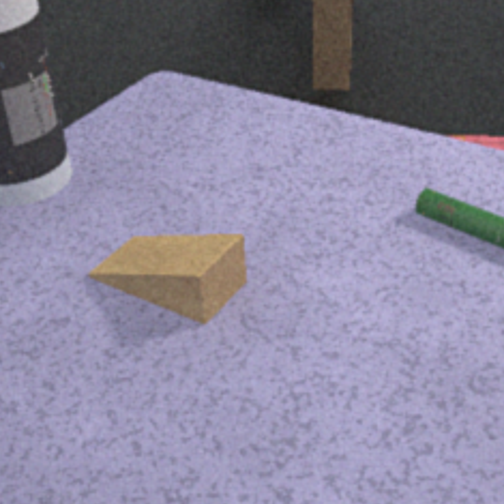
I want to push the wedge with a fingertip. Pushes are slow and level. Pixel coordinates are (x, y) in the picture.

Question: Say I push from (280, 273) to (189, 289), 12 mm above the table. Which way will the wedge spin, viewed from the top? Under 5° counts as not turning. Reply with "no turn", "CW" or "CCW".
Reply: CW
